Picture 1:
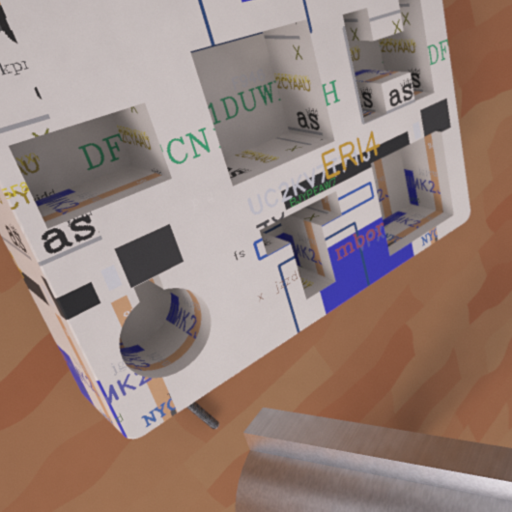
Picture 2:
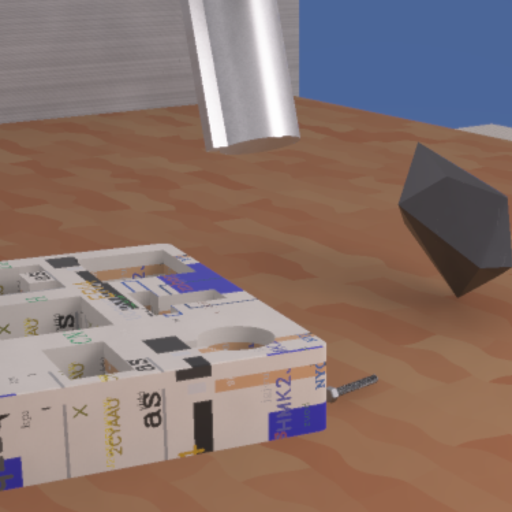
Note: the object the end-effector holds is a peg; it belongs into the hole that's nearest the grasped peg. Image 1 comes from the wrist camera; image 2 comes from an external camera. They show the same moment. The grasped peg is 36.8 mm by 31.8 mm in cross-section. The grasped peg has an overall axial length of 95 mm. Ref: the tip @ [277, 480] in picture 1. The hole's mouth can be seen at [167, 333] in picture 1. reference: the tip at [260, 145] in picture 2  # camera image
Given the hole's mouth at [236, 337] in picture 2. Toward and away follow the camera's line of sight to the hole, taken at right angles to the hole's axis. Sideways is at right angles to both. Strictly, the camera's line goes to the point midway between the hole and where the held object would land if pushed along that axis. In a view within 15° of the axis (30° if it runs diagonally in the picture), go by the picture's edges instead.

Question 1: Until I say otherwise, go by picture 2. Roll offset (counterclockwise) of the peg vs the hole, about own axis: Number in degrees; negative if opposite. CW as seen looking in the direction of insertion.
1
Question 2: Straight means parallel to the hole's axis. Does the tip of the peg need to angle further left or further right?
Further left
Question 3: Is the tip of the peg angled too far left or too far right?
Too far right
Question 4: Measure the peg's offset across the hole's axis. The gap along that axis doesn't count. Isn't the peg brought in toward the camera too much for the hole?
Yes
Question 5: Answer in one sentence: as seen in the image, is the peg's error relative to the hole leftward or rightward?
Its error is rightward.
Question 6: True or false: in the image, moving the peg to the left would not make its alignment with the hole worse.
True
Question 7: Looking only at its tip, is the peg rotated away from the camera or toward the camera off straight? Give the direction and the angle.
Toward the camera, 20°
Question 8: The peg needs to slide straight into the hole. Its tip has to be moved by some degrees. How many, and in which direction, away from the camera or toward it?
20 degrees, away from the camera.
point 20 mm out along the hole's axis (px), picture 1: [196, 352]
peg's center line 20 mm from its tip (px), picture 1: [346, 495]
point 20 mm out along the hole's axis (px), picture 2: [235, 291]
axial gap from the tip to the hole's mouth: 81.0 mm
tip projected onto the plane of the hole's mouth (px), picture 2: [263, 344]
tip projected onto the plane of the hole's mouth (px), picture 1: [138, 368]
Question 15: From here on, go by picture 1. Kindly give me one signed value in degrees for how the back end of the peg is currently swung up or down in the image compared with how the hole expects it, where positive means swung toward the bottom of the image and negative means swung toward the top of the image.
-20°
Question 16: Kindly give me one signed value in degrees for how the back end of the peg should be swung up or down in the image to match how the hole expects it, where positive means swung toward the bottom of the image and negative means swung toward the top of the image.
+20°
